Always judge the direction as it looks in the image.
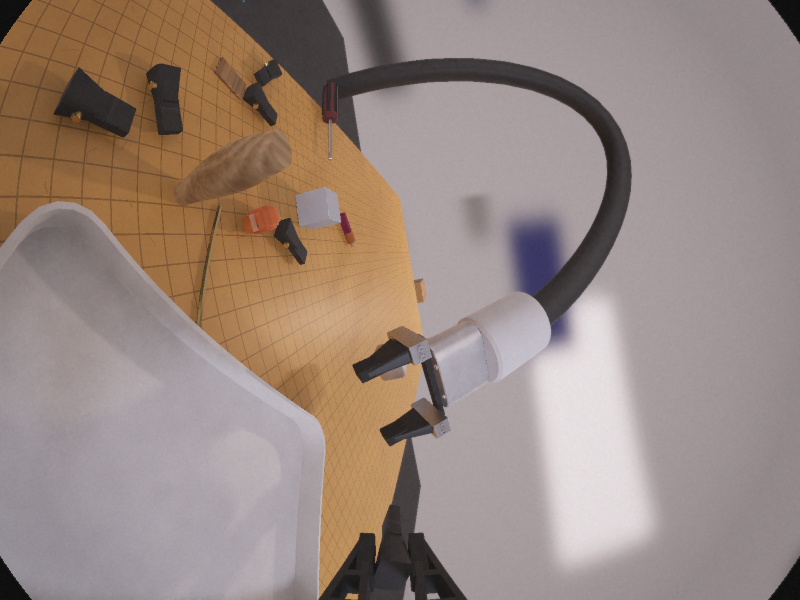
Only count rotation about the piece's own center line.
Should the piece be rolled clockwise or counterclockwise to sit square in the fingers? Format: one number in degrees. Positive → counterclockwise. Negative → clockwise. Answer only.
14.9
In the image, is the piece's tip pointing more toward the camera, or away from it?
Away
